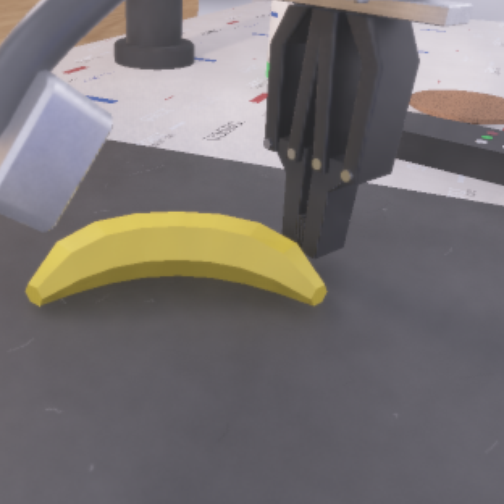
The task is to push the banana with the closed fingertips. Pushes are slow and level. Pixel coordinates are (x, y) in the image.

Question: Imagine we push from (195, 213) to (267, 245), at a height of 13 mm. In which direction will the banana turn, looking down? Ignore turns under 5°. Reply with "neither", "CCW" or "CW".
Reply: CW
